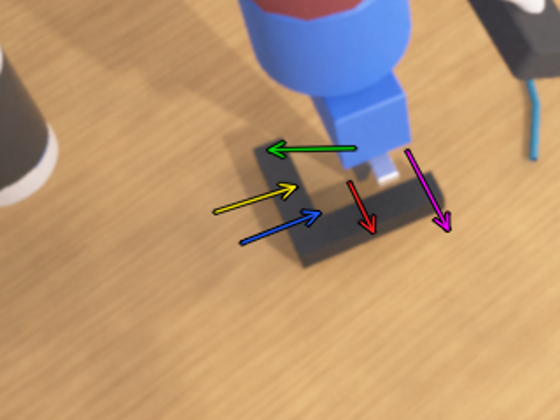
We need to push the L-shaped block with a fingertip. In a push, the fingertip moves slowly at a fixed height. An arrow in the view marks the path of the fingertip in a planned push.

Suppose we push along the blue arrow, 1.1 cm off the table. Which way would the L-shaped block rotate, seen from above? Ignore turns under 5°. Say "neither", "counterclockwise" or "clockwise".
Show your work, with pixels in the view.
The push goes from (241, 242) to (318, 213).
In the view, it goes mostly right.
The center of mass is at (335, 207).
The push's line passes through the center of mass.
Pushing right, through the center of mass, slides it with almost no turn.
Answer: neither
